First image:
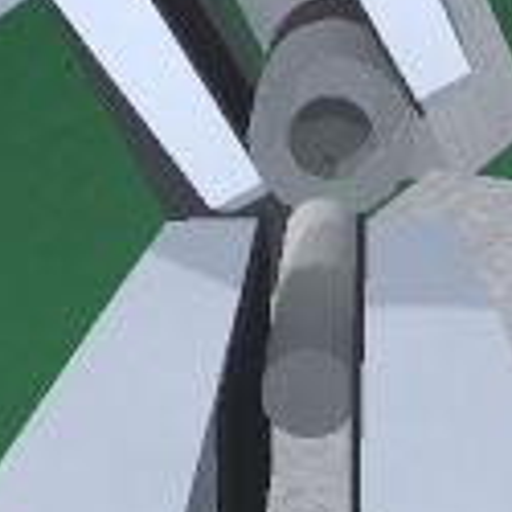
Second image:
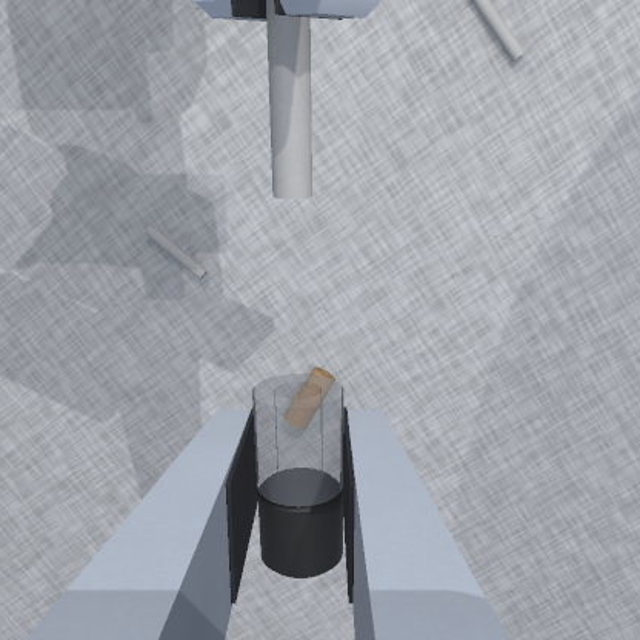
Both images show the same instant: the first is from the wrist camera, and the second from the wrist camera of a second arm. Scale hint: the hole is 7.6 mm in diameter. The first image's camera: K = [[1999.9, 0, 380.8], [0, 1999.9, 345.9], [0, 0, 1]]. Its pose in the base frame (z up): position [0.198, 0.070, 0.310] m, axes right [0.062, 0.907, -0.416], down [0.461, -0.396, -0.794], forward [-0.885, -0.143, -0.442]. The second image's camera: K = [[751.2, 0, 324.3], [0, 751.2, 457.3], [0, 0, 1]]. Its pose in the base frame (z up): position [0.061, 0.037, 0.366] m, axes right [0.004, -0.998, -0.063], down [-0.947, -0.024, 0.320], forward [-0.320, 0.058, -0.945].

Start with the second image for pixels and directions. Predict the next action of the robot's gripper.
It's lined up and straight, so slide it straight in.
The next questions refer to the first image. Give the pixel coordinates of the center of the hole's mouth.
(331, 137)
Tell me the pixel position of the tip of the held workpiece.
(323, 234)
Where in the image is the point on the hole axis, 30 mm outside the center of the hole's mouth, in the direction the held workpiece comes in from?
(321, 235)
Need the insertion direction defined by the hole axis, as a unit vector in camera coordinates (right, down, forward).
[0.00, -0.34, 0.94]
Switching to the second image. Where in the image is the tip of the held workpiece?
(292, 196)
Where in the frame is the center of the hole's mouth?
(298, 390)
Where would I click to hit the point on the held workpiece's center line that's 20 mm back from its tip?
(288, 35)
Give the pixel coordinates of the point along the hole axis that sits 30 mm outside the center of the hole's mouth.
(293, 193)
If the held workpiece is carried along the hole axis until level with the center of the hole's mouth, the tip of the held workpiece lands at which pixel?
(297, 389)
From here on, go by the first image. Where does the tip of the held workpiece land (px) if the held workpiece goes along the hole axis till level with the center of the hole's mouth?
(332, 137)
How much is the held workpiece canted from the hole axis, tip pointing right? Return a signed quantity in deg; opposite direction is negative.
0
